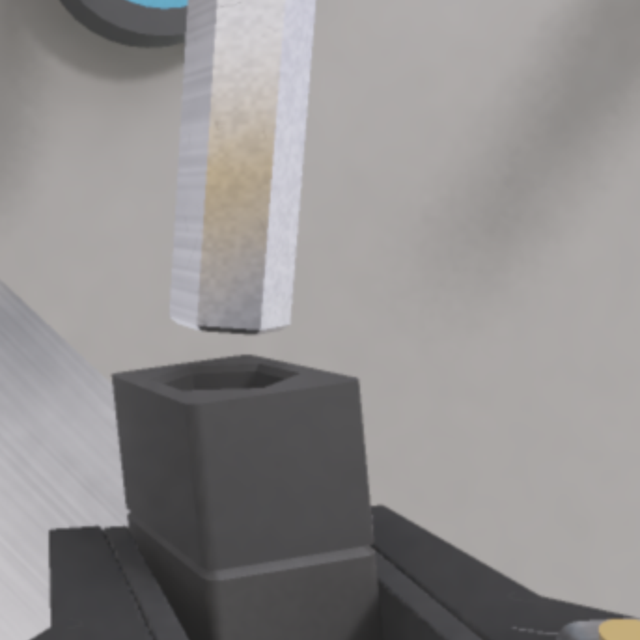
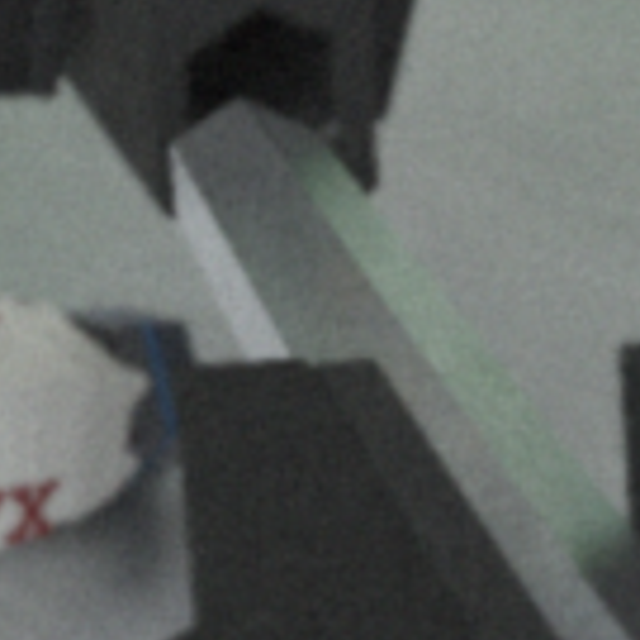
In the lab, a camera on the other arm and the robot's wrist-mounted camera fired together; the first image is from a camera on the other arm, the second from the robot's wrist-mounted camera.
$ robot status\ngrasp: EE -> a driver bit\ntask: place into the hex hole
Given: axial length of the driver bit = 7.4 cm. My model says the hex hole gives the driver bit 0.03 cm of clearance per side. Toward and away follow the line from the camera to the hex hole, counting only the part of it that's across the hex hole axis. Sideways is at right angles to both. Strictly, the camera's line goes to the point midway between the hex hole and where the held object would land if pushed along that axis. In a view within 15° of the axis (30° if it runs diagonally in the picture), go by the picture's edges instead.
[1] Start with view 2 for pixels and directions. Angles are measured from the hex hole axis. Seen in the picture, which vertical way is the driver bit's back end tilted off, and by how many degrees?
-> Up, 3.9°

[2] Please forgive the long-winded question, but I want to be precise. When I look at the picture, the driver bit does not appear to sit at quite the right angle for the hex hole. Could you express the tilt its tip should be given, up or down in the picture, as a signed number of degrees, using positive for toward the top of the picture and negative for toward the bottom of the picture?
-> +3.9°

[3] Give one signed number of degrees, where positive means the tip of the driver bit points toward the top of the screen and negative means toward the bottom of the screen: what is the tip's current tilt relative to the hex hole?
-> -3.9

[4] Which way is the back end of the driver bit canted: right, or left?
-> It's canted left.

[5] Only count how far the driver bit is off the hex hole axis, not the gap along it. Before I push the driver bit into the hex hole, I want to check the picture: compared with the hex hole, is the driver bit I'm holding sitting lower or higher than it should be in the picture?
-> lower

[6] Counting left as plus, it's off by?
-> 2.4 mm
